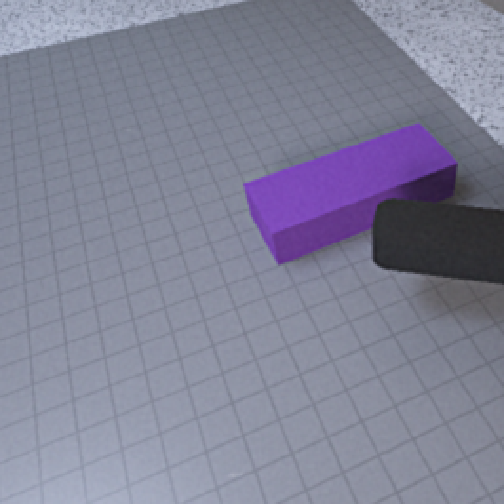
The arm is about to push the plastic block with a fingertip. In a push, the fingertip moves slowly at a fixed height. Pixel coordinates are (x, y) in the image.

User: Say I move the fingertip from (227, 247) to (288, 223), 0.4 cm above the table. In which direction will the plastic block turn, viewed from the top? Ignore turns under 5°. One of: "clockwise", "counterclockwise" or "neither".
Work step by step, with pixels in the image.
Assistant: In the image, it goes mostly right.
The center of mass is at (352, 190). Projected to the push's height, it's at (352, 199).
The push's line passes through the center of mass.
Pushing right, through the center of mass, slides it with almost no turn.
Answer: neither
